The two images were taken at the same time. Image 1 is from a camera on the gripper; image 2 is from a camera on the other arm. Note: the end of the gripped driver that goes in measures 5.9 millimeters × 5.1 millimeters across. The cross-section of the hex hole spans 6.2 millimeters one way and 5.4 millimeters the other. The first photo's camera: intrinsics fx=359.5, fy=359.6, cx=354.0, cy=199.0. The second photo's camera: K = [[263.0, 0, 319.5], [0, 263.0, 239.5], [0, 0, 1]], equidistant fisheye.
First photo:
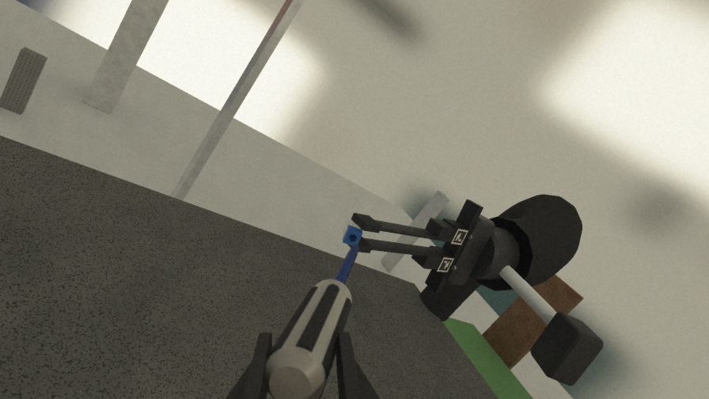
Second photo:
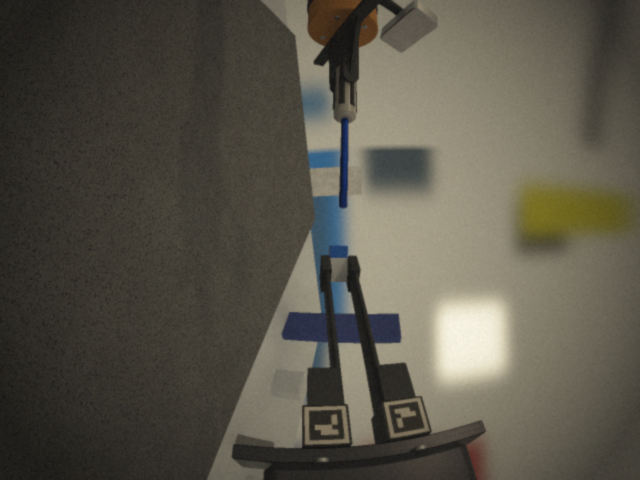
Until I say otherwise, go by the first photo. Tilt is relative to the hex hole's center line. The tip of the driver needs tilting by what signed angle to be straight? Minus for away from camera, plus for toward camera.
+7.0°
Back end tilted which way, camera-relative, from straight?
Toward the camera.
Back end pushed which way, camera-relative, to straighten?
Away from the camera.
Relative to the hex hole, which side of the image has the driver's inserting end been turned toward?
Right
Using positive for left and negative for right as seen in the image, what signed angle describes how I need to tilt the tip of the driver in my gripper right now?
8.7°
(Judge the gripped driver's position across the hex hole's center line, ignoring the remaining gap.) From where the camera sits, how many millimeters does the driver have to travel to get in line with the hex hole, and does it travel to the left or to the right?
1.2 mm, to the left
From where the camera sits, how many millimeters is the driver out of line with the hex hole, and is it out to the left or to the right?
1.2 mm, to the right
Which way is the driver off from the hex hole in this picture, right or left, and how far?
Right, 1.2 mm
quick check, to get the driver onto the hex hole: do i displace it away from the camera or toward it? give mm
away from the camera, 2.8 mm
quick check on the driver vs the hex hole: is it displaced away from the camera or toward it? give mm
toward the camera, 2.8 mm
